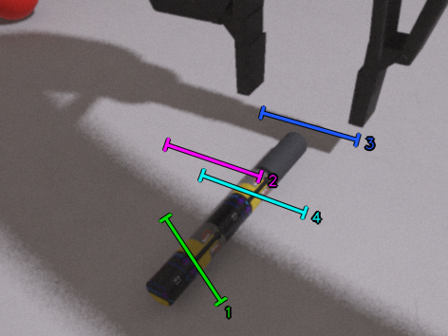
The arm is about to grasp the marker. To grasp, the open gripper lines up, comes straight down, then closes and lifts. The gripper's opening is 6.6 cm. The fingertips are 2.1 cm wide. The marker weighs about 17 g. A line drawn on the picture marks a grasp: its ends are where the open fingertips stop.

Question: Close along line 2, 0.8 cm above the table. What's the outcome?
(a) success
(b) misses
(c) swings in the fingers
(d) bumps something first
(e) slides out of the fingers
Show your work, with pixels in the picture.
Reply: Open fingertips: (166, 144) and (259, 176)
Way in: a finger hits the marker at (273, 157).
Answer: d
